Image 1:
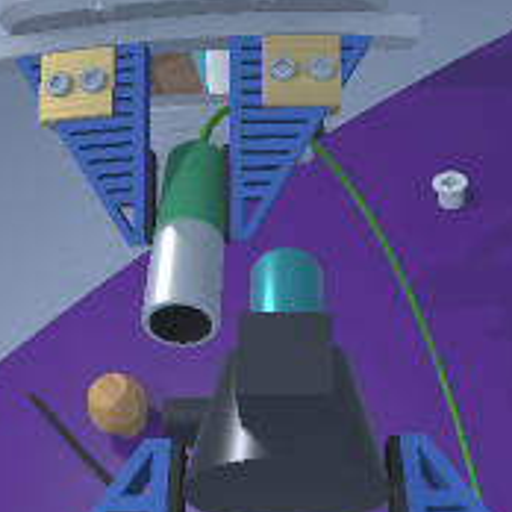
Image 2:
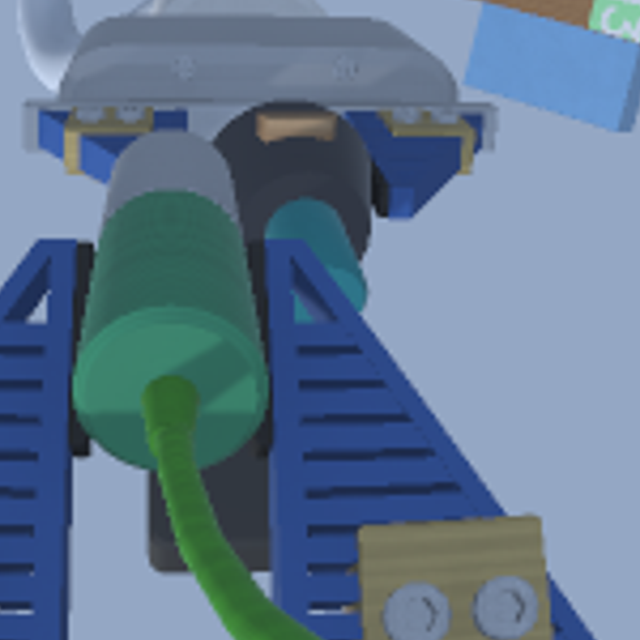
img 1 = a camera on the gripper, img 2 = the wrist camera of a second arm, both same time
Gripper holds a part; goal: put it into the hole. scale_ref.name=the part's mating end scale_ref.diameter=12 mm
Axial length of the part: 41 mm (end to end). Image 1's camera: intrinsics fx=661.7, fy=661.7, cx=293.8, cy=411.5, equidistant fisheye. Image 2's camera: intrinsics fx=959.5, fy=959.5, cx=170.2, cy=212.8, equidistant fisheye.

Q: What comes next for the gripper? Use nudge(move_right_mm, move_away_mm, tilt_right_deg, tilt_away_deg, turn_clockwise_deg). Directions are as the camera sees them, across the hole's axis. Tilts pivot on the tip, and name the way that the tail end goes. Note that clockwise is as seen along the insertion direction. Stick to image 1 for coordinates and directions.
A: nudge(-19.0, 18.3, 1, -4, 0)
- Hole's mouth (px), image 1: (180, 324)
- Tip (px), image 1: (286, 267)
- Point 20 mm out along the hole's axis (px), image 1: (172, 414)
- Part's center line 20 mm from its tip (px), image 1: (286, 366)
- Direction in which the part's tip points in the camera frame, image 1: [-0.01, -0.90, 0.44]
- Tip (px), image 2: (326, 302)
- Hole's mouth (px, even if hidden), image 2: (170, 187)
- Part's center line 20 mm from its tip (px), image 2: (305, 237)
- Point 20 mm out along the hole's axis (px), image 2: (170, 142)
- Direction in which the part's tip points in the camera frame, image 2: [0.02, 0.41, -0.91]
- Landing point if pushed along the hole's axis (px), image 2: (327, 303)
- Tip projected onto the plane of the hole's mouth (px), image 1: (286, 265)
